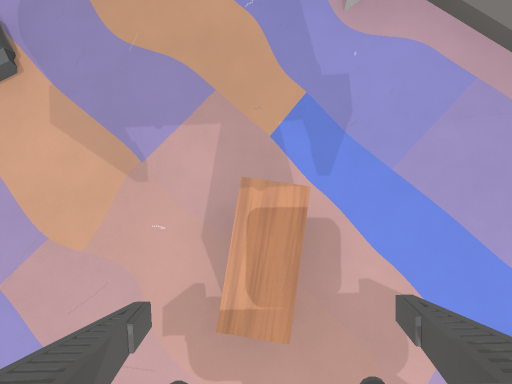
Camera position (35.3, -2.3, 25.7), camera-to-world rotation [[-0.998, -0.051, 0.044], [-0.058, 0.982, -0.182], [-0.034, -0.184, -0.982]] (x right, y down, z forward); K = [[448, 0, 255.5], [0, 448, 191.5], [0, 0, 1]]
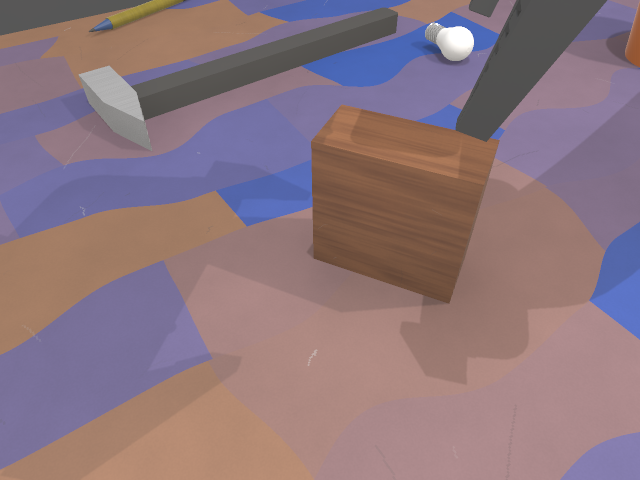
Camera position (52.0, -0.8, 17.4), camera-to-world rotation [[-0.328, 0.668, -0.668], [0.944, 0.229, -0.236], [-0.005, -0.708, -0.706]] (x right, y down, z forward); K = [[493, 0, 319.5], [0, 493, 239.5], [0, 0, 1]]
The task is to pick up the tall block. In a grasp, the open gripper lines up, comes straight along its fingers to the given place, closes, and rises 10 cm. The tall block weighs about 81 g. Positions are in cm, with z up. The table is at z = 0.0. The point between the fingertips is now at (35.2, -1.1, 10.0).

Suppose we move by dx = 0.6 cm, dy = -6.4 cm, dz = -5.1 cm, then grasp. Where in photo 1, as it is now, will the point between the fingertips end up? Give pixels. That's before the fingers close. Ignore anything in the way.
(266, 164)

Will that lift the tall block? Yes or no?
No
